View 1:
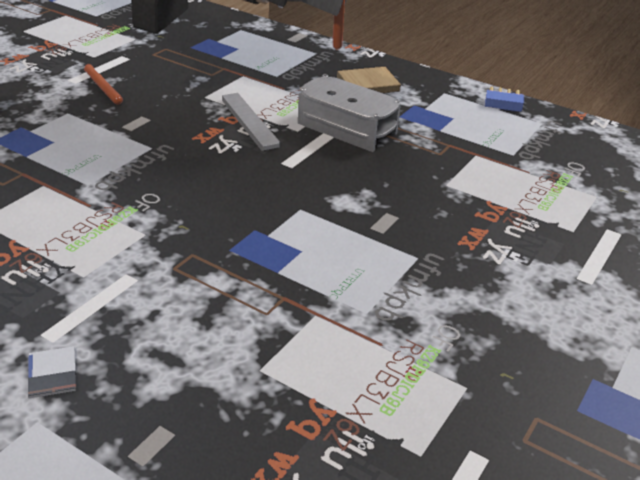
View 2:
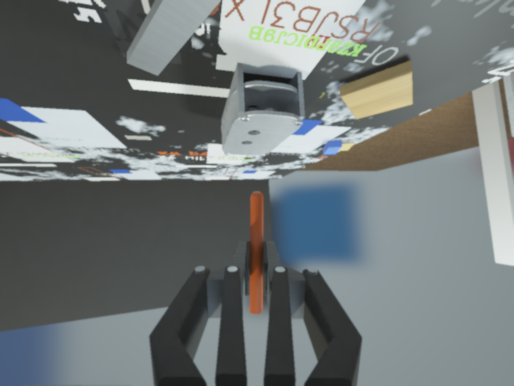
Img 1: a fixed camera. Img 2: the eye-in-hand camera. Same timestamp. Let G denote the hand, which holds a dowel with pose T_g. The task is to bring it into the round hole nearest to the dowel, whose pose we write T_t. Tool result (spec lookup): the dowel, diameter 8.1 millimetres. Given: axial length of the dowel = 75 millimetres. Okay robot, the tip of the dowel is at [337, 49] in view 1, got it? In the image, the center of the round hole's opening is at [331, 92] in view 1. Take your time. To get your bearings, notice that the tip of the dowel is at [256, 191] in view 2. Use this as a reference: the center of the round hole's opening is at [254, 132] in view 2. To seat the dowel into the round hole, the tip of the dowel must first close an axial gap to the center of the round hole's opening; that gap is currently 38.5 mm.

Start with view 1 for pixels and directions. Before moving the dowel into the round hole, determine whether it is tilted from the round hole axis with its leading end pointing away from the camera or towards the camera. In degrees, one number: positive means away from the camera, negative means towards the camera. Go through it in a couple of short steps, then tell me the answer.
Leading end at [337, 49]
20 mm back along its center line: [338, 25]
If it were straight, that would be at [338, 24]
The difference has a component of 0.5 px towards the camera
At about 0.48 px/mm, that's 0.5 / 0.48 = 1.0 mm
Its rear end leans asin(1.0 / 20) = 3° that way, so its leading end points away from the camera
Answer: +3
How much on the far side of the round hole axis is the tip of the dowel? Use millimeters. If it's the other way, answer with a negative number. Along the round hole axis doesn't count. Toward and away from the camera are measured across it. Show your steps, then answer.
View 1: leading end at [337, 49], round hole at [331, 92]
View 2: leading end at [256, 191], round hole at [254, 132]
Let g be the gap along the axis, d the offset away from view 1's camera, and s the offset to the right in view 1
s ≈ 2.5 mm
In view 1 it looks 34.3 mm out along the axis: 0.9 g + 0.44 d = 34.3
In view 2 it looks 0.1 mm across the axis (right is positive): 0.96 d + 0.28 s = 0.1
Solving: g = 38.4 mm, d = -0.6 mm
Answer: -0.6
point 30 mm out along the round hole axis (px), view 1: [333, 58]
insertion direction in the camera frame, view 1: [-0.05, 0.80, 0.60]
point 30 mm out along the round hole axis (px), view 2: [256, 178]
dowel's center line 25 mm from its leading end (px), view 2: [256, 230]
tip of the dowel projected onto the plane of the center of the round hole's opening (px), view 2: [254, 134]
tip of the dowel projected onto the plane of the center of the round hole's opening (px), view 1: [334, 93]
